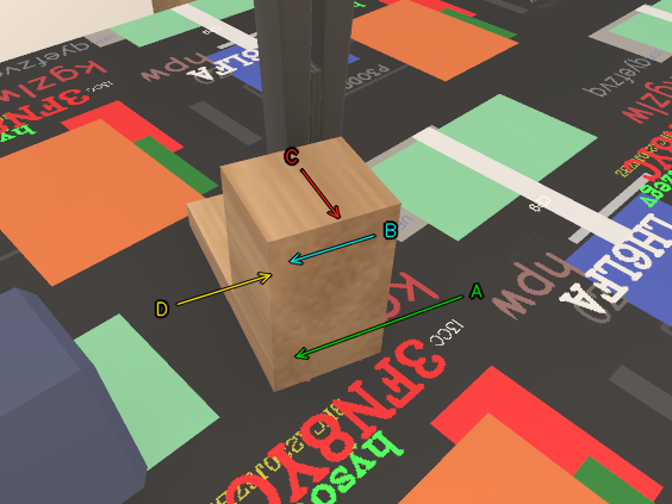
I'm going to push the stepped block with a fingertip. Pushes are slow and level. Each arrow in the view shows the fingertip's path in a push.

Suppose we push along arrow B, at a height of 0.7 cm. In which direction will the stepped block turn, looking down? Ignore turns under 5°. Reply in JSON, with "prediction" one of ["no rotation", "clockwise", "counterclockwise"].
{"prediction": "counterclockwise"}
